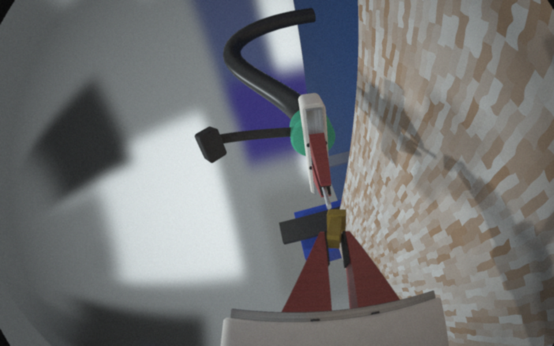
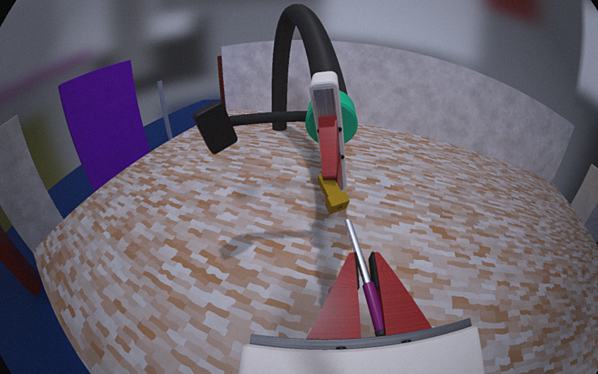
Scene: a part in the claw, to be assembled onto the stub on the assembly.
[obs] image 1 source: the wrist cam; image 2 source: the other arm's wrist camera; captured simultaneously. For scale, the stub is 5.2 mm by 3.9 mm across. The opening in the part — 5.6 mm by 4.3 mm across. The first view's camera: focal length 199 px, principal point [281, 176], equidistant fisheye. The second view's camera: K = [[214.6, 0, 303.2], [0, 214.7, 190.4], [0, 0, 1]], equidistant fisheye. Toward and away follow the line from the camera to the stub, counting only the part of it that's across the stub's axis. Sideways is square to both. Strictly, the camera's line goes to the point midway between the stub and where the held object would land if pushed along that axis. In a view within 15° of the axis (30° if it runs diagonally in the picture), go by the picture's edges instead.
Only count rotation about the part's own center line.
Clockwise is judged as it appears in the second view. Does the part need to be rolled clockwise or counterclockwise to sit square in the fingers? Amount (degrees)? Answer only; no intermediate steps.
Counterclockwise, 7°
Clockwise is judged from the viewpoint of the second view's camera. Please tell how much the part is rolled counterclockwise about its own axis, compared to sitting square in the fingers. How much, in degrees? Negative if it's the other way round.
-7
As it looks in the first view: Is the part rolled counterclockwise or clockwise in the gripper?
Counterclockwise
